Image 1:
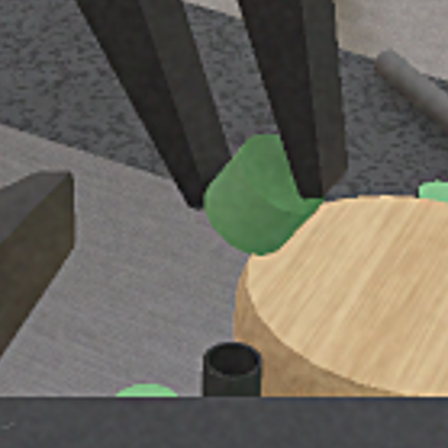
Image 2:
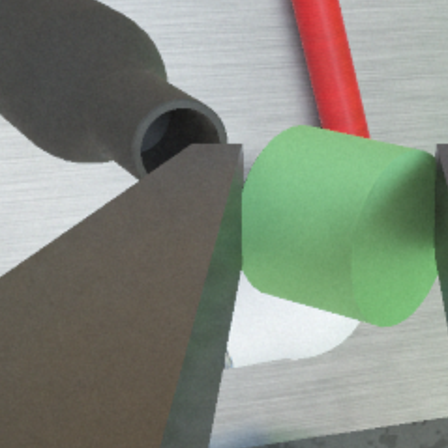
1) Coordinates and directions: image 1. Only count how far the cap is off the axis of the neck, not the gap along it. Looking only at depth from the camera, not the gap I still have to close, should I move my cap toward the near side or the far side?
Toward the near side.
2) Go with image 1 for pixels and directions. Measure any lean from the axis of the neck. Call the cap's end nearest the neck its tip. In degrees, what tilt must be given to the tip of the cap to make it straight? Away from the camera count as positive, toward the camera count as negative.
-17°
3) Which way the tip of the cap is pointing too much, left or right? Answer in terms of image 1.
It points too much to the left.
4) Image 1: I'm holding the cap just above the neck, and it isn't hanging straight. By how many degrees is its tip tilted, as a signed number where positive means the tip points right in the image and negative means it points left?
-27°
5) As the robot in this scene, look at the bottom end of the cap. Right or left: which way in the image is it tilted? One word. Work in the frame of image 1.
left
